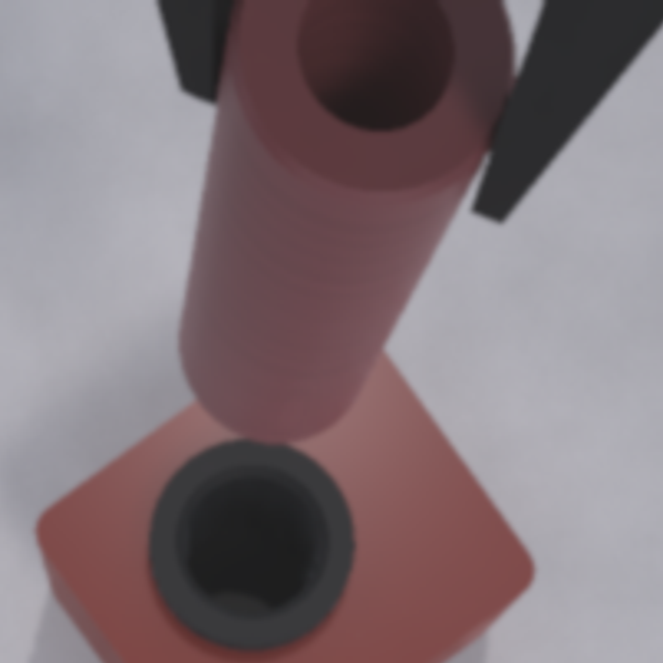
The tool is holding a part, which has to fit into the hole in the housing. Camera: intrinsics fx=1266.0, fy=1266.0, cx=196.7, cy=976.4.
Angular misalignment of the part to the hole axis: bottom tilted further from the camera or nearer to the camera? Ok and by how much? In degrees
further, 1°
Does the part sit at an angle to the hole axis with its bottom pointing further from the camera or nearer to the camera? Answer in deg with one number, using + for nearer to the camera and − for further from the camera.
-1
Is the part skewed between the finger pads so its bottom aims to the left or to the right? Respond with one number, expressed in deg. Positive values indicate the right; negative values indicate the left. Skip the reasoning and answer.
-6
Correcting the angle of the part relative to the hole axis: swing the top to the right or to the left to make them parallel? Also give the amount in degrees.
left, 4°
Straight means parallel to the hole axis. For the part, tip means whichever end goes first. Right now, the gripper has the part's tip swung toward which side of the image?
Left
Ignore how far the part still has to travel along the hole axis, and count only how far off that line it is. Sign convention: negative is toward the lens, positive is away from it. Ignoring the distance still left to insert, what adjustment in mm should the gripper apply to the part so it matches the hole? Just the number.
-1
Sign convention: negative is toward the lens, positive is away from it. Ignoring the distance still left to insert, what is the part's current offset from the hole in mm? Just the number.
1
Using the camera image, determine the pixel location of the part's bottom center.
(275, 344)
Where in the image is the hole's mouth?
(252, 542)
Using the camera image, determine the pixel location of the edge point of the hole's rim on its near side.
(238, 608)
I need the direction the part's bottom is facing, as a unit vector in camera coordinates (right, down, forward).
[-0.09, -0.05, 0.99]
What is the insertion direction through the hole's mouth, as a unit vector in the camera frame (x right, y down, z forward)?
[-0.03, -0.01, 1.00]
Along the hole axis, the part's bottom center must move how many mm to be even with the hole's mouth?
68 mm
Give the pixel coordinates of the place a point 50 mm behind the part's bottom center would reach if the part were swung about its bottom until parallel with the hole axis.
(329, 54)
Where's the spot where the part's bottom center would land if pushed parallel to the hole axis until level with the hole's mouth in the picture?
(240, 531)
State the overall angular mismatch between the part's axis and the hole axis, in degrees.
4°
